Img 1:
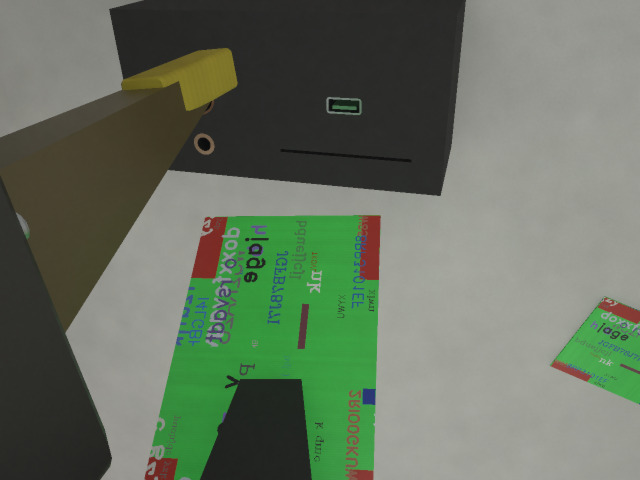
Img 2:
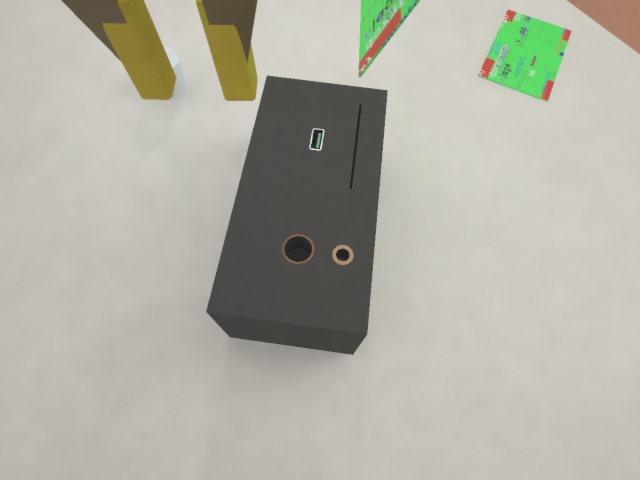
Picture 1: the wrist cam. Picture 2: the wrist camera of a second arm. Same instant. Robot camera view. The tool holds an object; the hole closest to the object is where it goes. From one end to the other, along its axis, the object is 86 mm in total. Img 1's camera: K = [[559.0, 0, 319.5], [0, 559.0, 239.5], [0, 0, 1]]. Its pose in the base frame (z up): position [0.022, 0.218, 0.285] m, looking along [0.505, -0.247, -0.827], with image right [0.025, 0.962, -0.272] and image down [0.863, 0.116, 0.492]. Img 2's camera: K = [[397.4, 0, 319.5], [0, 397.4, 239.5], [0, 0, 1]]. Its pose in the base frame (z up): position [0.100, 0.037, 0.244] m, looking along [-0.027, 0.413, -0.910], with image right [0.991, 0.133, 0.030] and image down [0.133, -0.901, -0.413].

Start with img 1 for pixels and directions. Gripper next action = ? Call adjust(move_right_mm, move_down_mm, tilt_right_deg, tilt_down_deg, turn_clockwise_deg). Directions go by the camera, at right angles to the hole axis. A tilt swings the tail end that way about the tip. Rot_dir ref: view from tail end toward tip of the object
adjust(0.9, 5.6, -9, -27, 1)
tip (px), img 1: [291, 216]
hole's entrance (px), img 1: [344, 155]
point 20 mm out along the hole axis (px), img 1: [331, 175]
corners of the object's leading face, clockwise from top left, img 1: [209, 216], [375, 214], [376, 216], [210, 217]
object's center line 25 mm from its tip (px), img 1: [281, 289]
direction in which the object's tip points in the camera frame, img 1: [0.08, -0.84, 0.53]
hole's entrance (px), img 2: [356, 144]
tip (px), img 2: [360, 31]
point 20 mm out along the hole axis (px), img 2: [360, 117]
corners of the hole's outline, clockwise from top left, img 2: [359, 105], [361, 105], [352, 187], [349, 187]
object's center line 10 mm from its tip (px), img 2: [377, 7]
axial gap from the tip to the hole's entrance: 6.5 cm
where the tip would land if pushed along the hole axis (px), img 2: [345, 144]
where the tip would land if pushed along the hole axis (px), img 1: [342, 142]
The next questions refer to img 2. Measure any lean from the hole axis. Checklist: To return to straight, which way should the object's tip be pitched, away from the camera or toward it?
The tip should be pitched 11° away from the camera.
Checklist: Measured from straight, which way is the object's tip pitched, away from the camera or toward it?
The tip is pitched 11° toward the camera.
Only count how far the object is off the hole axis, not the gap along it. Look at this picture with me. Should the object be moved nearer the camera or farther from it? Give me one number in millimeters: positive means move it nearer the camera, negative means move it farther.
-1 mm
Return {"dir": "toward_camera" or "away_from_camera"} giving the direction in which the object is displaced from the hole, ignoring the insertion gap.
{"dir": "toward_camera"}
